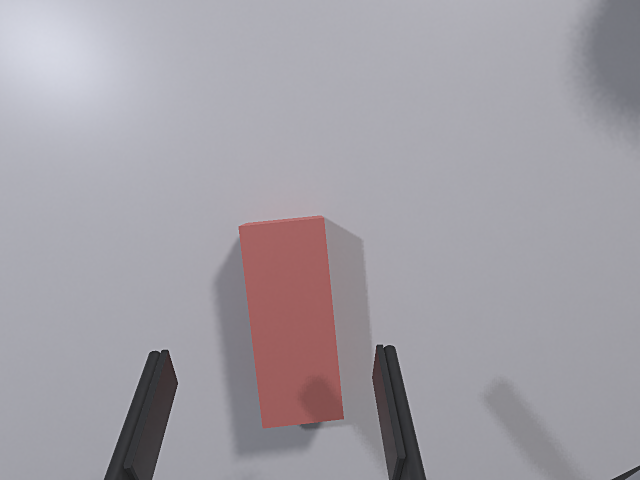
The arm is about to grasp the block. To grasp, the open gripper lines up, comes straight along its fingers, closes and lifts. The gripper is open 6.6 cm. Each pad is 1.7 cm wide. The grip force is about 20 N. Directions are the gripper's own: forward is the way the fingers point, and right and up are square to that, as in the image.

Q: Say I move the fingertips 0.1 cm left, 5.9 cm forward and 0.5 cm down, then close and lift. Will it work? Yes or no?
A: No

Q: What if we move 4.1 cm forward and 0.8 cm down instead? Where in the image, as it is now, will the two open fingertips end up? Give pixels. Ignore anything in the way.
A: (201, 296) and (358, 293)

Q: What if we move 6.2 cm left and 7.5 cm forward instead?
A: (77, 237) and (220, 235)

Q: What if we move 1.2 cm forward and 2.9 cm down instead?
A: (195, 389) and (363, 384)

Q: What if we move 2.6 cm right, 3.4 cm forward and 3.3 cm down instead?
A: (265, 349) and (413, 345)

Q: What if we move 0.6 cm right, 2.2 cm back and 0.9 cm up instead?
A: (168, 411) and (408, 404)

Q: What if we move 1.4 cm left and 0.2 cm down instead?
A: (130, 370) and (330, 365)
